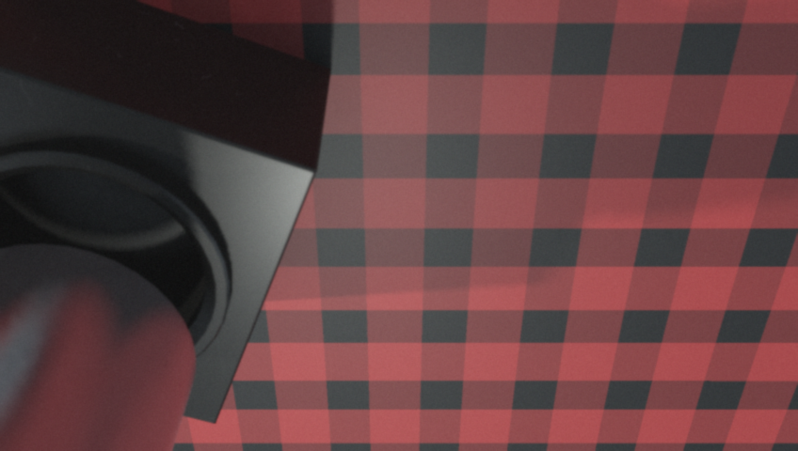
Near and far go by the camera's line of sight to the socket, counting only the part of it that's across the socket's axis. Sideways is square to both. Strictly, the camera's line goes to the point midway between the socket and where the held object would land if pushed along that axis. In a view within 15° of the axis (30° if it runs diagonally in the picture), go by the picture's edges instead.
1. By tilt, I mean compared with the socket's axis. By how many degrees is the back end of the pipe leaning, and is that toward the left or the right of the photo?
3°, toward the left.
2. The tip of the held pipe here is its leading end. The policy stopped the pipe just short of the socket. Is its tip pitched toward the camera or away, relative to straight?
Its tip is pitched away from the camera.
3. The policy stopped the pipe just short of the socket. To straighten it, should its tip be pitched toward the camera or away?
Its tip should be pitched toward the camera.
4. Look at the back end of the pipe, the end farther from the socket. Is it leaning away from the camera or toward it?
Toward it
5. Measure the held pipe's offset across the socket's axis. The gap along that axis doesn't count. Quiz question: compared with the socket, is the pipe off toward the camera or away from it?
Away from it
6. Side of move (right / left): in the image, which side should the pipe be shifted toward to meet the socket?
Left
